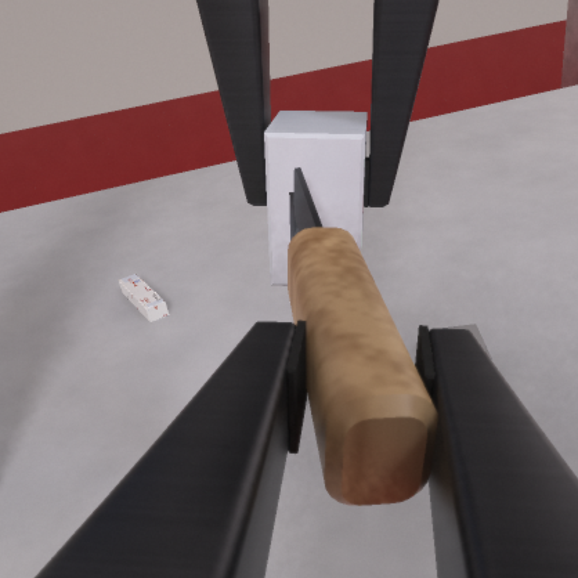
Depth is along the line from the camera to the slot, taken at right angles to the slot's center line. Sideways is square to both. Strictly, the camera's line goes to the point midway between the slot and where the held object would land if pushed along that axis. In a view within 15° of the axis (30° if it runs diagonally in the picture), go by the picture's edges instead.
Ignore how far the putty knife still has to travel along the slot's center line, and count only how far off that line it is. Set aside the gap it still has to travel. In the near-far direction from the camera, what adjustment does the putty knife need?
Move it farther from the camera.
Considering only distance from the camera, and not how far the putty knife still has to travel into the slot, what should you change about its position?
Move it farther from the camera
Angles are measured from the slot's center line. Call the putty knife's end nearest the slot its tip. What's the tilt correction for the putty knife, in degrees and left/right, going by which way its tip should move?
11° right
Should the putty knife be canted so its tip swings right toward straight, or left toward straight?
Right
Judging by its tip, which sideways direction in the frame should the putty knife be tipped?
Right
